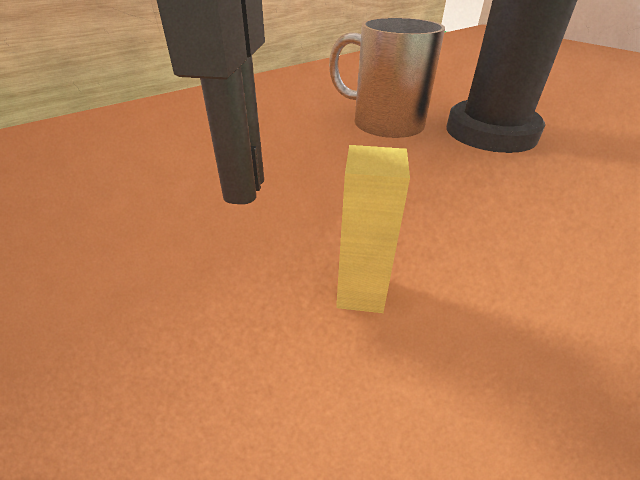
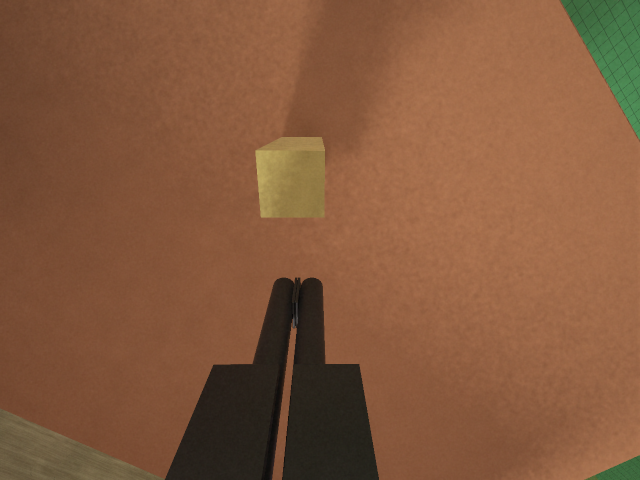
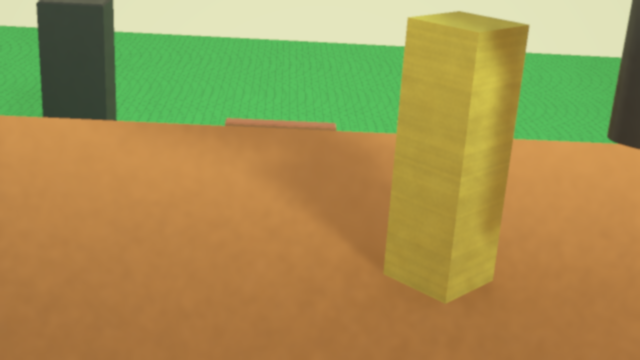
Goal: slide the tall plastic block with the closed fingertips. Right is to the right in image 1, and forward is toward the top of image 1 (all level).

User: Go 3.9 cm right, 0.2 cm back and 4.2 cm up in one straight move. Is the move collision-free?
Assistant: Yes.
